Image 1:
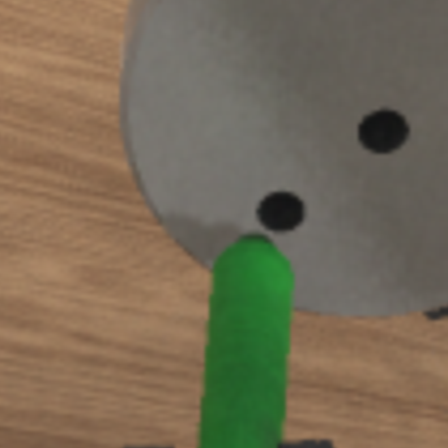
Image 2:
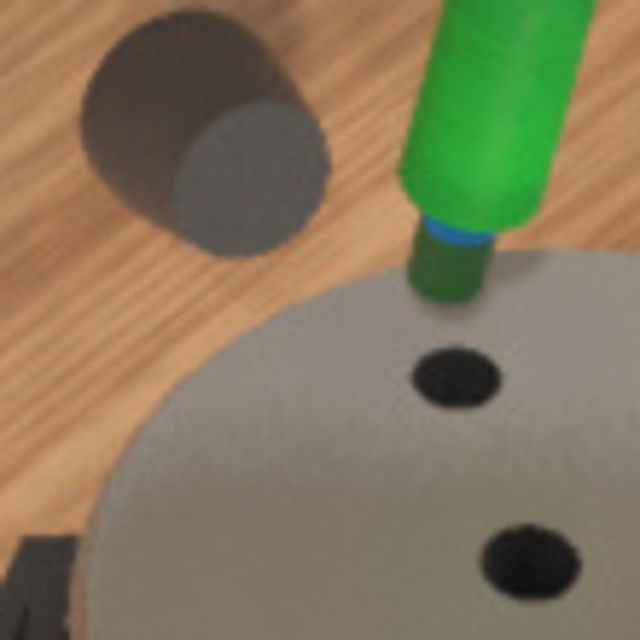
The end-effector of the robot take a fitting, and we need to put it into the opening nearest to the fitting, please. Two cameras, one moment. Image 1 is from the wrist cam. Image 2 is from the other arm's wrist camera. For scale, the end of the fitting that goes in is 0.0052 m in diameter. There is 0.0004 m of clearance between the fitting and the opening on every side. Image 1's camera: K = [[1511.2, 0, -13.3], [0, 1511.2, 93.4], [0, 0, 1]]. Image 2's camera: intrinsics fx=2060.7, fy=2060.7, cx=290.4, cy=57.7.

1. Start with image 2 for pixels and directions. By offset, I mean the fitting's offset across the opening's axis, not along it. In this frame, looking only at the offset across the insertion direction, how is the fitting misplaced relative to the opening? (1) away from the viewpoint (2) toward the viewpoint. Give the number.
1

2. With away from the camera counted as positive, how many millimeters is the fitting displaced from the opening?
4.4 mm

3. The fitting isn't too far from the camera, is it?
Yes, it is.

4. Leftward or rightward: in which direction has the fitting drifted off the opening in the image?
Leftward

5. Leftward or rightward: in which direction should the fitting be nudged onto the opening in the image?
Rightward

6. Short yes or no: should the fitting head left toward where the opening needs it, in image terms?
No

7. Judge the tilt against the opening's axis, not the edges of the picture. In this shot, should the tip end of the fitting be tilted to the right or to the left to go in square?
It should be tilted to the right.

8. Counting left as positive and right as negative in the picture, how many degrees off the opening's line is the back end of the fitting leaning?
-11.2°

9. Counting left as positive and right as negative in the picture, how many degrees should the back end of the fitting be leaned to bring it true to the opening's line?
11.2°
